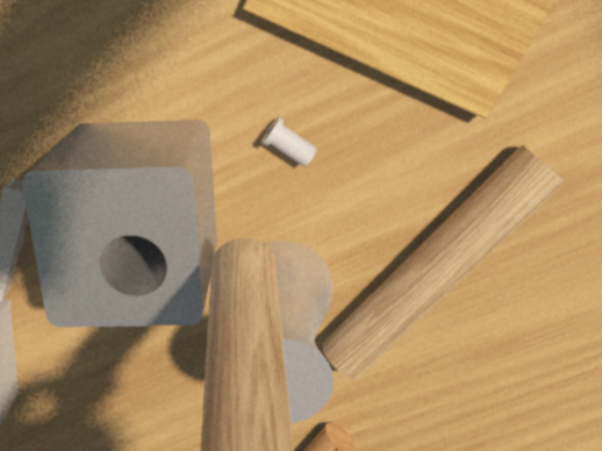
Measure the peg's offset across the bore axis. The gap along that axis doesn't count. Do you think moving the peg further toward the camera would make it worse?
Yes
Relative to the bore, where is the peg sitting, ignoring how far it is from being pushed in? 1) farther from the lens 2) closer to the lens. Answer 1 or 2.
2
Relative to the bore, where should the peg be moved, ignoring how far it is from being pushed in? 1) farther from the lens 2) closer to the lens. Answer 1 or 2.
1
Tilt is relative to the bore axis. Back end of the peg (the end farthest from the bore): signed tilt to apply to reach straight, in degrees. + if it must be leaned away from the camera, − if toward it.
-5°
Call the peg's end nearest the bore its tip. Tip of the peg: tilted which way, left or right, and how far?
5° to the left
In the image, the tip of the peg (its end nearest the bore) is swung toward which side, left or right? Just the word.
left
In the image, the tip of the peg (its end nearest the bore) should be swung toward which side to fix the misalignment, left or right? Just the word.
right
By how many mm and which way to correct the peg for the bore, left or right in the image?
32 mm left
